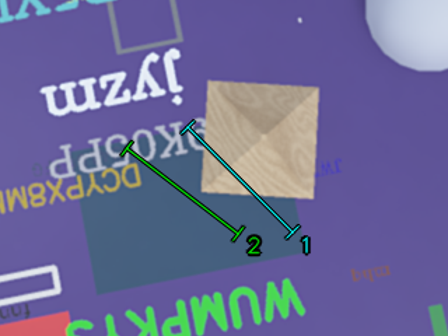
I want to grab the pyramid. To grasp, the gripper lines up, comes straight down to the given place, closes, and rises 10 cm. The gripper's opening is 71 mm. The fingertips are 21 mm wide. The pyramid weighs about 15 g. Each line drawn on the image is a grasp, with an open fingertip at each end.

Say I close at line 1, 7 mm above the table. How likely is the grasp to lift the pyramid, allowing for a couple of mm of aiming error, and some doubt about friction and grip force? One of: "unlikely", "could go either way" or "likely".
unlikely
